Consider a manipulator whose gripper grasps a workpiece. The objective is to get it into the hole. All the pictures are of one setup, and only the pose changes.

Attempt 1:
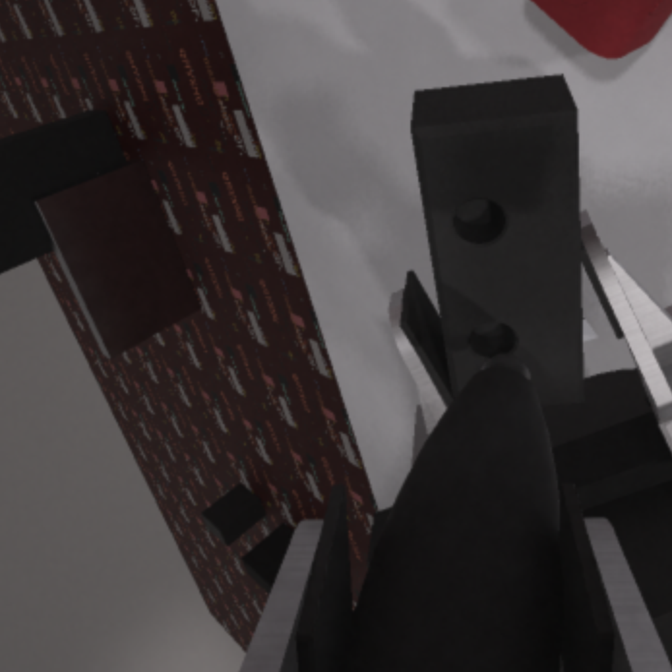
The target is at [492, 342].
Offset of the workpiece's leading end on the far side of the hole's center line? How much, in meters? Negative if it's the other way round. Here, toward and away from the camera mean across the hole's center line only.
-0.0015
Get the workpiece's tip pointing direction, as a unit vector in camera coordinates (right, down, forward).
[0.20, -0.45, 0.87]

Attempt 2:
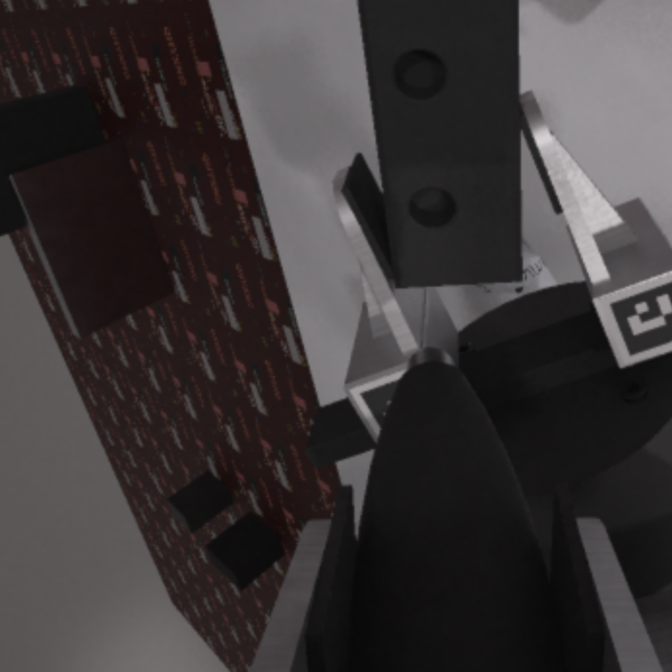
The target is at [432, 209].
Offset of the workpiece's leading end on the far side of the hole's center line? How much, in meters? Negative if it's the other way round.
0.0160
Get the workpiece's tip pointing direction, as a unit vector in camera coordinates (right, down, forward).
[-0.09, -0.49, 0.87]

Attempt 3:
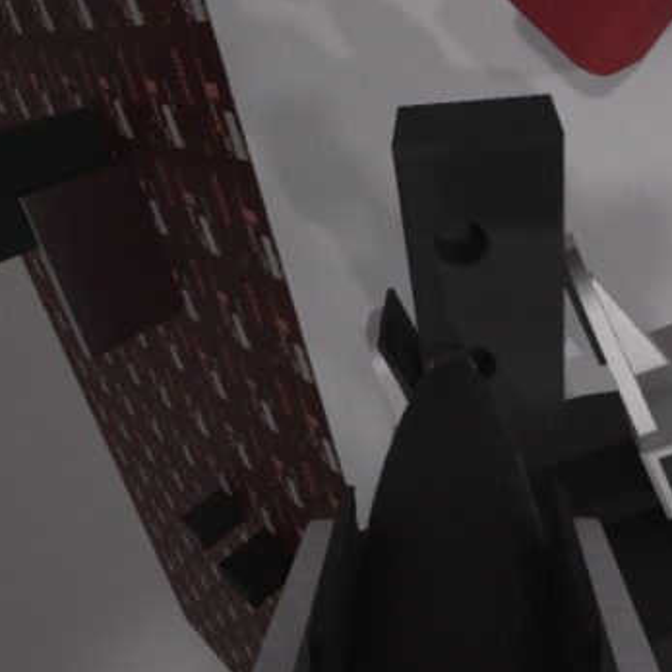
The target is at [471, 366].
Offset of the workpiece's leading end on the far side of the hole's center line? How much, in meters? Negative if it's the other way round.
-0.0035
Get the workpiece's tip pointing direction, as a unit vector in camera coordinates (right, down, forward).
[0.00, -0.48, 0.88]

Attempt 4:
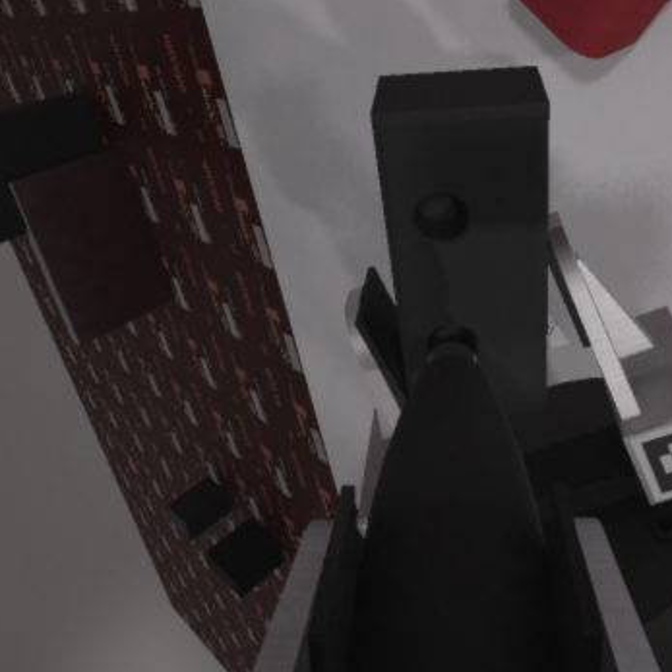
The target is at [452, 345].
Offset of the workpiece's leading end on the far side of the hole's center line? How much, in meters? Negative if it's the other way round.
-0.0001
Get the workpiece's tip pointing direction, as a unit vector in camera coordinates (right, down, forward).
[0.00, -0.52, 0.86]

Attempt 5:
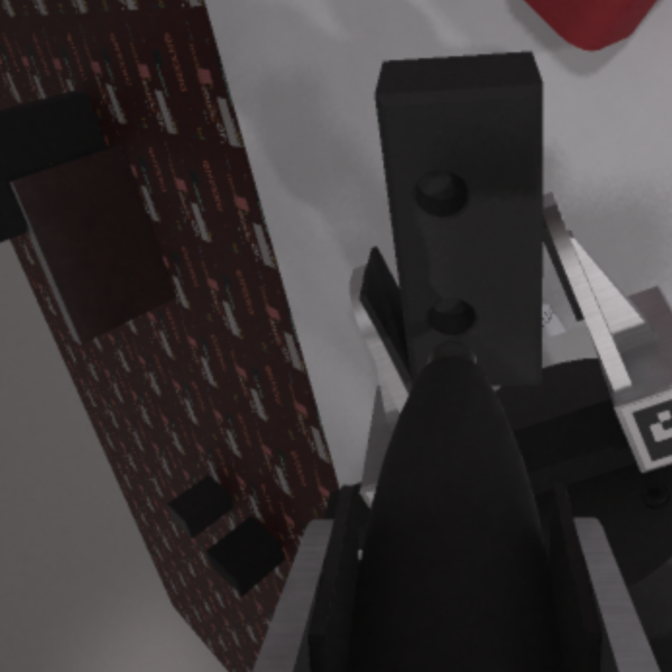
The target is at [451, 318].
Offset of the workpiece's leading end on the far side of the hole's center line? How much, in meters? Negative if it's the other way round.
0.0000
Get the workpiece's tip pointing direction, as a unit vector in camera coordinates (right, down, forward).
[0.00, -0.52, 0.86]

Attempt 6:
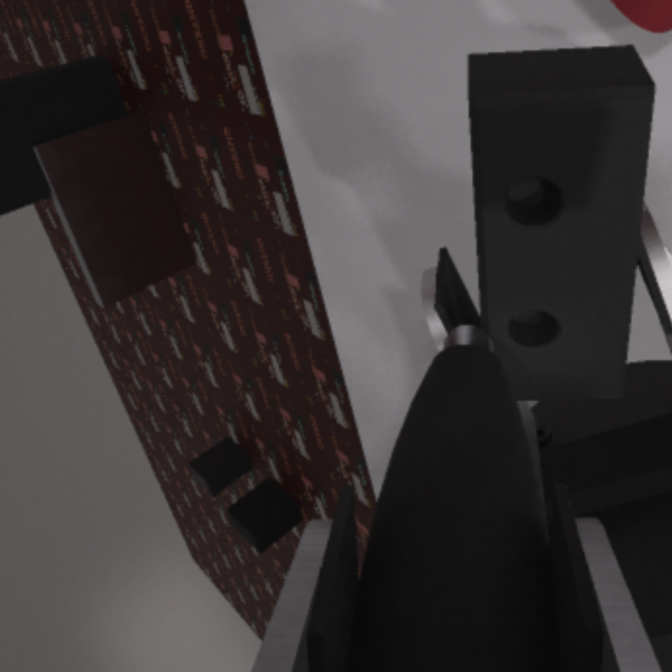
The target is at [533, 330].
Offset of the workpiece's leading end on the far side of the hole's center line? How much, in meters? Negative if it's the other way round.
-0.0013
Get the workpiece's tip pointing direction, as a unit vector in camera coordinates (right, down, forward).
[0.06, -0.60, 0.80]

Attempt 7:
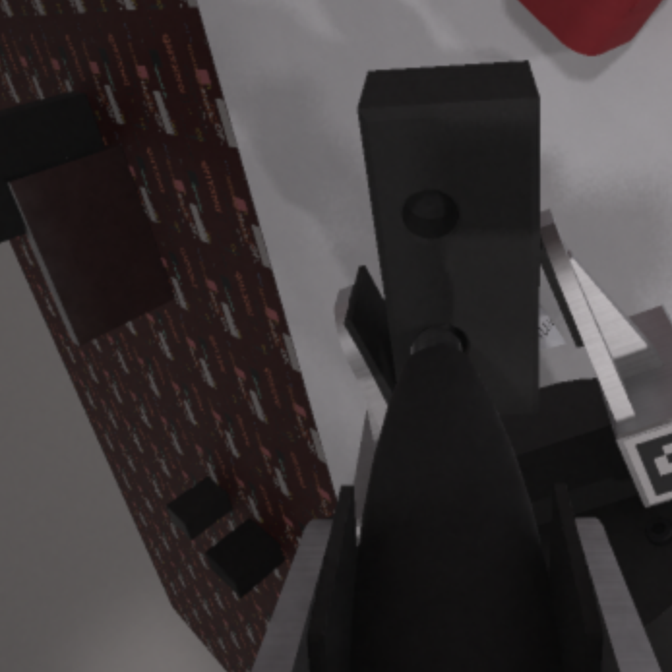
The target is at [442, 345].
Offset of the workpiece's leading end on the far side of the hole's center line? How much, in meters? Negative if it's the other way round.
-0.0018
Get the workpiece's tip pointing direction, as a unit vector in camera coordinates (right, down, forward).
[-0.06, -0.59, 0.81]

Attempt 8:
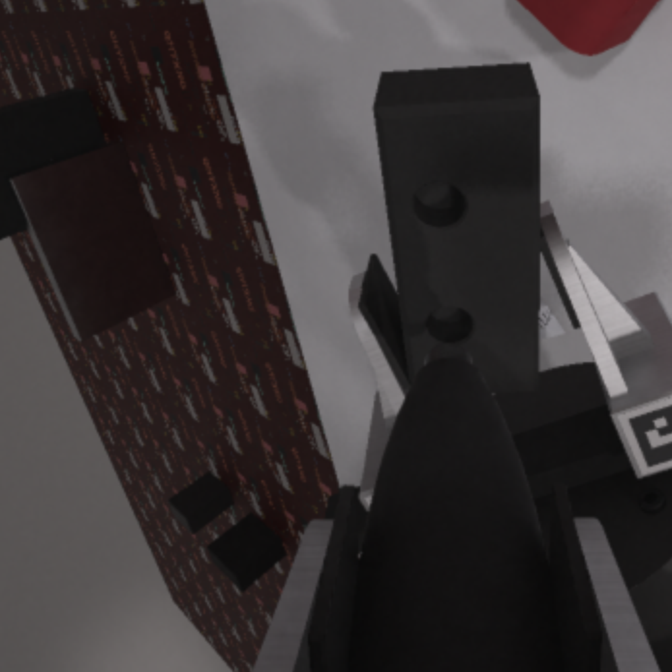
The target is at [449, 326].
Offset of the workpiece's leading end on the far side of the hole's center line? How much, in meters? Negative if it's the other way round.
-0.0016
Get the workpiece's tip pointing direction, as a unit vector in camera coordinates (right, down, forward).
[-0.02, -0.51, 0.86]
